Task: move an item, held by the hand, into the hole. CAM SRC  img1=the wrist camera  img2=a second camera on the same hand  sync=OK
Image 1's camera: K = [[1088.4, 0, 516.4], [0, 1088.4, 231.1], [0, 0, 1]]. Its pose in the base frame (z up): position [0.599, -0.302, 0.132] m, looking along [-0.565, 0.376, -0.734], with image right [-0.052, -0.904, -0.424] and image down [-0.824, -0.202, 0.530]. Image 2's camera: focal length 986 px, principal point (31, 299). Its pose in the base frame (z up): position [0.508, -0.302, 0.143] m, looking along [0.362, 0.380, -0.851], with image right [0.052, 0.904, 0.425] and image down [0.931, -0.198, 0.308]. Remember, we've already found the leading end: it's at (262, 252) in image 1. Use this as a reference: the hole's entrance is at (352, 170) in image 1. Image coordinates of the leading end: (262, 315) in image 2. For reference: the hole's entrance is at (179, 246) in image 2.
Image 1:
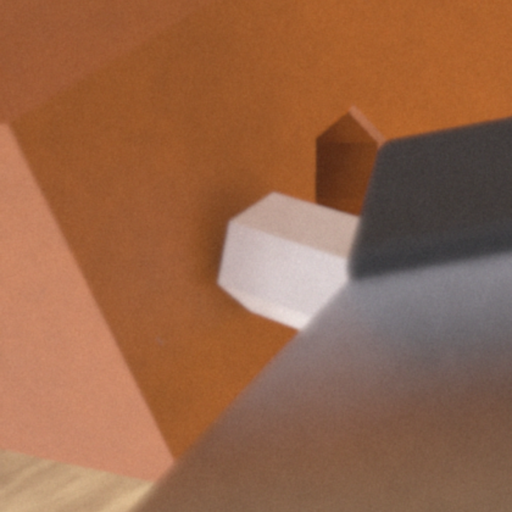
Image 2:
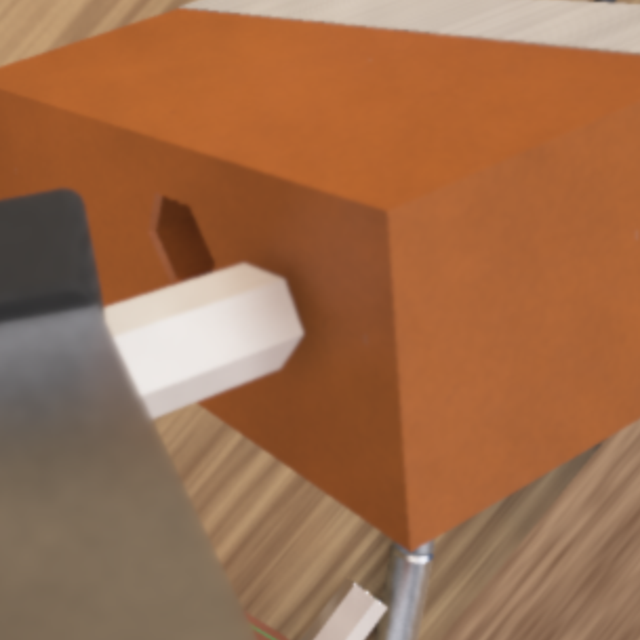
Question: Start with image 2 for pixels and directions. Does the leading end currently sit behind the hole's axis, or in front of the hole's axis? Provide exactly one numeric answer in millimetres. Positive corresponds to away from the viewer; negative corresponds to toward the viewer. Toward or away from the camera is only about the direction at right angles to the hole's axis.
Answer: -14.0

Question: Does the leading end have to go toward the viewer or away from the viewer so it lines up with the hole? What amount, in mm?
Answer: 14.0 mm away

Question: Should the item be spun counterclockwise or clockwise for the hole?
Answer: Counterclockwise

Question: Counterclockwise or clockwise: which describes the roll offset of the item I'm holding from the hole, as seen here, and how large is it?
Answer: Clockwise, 2.2°.

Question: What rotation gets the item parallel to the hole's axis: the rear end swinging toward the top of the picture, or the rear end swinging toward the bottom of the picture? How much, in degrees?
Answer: 4.5° down

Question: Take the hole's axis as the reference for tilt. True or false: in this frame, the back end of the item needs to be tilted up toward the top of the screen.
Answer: False

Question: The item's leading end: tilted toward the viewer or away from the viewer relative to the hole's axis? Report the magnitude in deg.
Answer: 10.1° away

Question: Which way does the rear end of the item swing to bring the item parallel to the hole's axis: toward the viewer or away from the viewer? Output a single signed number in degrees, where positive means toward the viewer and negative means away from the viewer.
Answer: -10.1

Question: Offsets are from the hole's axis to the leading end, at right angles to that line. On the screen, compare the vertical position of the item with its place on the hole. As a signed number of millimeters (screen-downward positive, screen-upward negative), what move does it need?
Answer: -9.8 mm
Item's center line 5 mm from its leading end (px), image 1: (305, 266)
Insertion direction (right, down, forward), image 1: [-0.88, -0.05, 0.47]
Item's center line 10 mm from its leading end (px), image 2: (180, 344)
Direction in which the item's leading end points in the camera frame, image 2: [0.85, -0.26, 0.46]
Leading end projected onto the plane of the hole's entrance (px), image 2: (280, 307)
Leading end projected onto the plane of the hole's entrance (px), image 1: (243, 250)
